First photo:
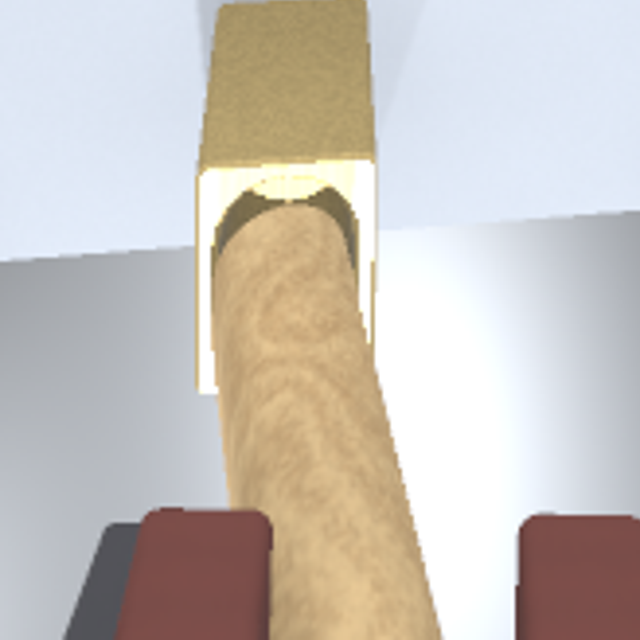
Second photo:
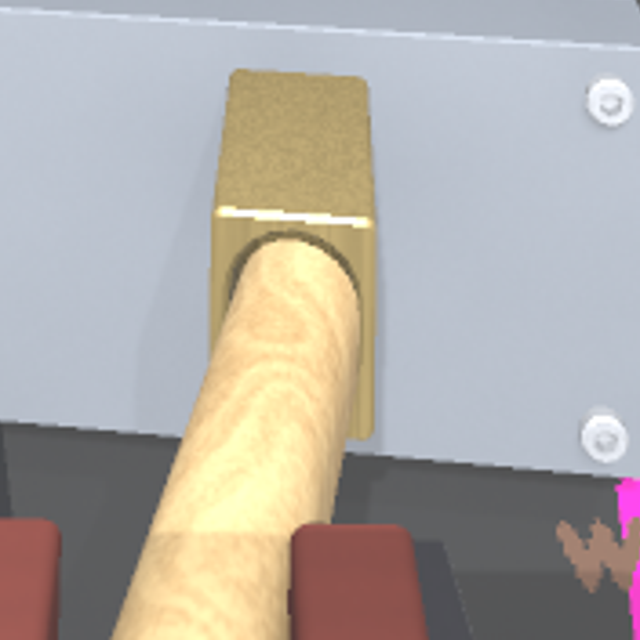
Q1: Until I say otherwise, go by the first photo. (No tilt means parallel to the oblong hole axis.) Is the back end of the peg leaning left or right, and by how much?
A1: Right, 11°
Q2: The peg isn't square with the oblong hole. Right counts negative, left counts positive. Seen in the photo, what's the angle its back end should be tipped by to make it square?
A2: 11°
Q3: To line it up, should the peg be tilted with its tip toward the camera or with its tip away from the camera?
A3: Tilt it 2° with its tip away from the camera.
